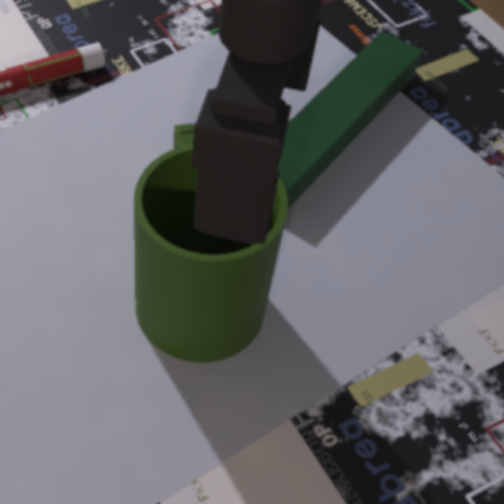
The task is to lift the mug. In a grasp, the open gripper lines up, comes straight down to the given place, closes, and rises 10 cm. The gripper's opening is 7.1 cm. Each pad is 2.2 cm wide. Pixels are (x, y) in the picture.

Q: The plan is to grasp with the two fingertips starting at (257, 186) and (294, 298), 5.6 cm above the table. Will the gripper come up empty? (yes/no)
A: yes
